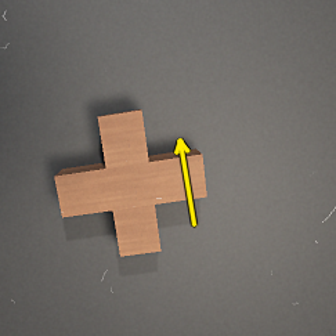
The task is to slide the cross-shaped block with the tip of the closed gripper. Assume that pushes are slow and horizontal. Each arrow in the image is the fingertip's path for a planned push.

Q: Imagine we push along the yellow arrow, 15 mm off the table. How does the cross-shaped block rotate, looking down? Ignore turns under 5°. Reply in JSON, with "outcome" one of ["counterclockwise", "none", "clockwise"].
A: {"outcome": "counterclockwise"}
